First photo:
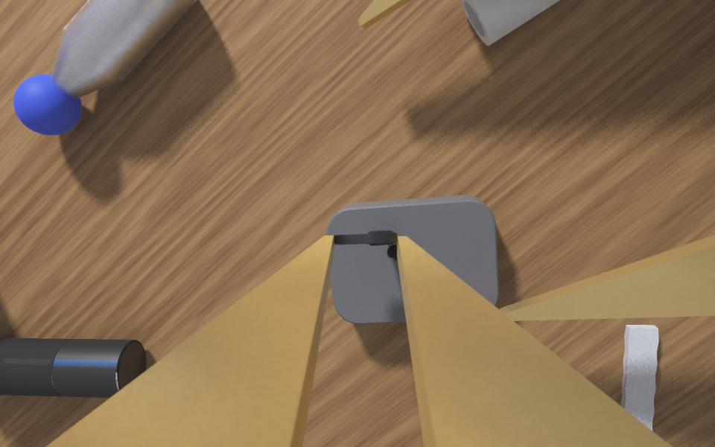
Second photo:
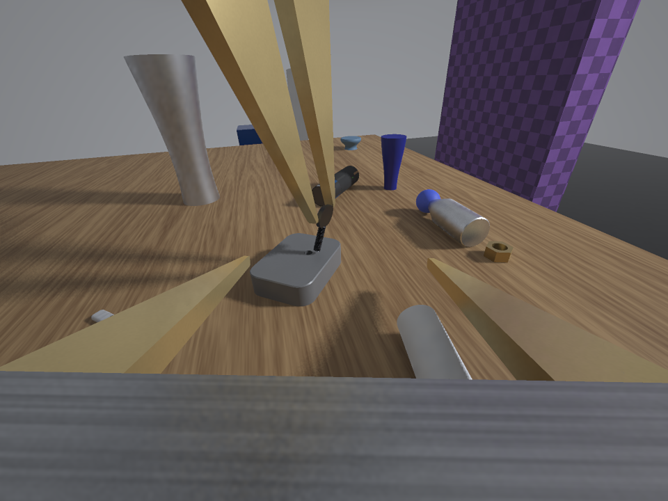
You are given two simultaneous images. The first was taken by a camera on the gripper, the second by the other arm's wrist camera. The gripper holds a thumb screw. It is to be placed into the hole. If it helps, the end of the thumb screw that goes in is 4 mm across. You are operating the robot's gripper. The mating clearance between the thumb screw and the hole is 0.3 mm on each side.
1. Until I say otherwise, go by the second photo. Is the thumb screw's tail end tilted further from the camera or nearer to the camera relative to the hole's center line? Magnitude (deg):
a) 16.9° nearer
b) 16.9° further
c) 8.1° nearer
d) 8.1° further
d
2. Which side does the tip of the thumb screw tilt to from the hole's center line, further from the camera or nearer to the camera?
Nearer
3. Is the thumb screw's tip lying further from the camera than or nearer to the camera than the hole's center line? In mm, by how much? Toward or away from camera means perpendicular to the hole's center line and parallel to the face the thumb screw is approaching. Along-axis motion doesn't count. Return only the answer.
1.5 mm nearer
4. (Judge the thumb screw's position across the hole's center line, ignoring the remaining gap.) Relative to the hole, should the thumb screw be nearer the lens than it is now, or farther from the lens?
Farther
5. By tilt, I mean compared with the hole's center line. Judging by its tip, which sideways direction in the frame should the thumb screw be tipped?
Right
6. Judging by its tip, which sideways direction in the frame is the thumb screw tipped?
Left
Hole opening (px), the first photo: (395, 252)
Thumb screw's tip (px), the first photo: (390, 237)
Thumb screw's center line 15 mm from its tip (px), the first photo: (371, 238)
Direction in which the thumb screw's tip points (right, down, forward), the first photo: [0.38, 0.01, 0.93]
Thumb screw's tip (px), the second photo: (316, 250)
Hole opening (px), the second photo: (308, 252)
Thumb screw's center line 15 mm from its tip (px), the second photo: (322, 224)
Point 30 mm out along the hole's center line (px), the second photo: (303, 200)
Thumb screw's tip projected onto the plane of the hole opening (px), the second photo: (316, 253)
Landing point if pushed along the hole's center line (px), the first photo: (390, 236)
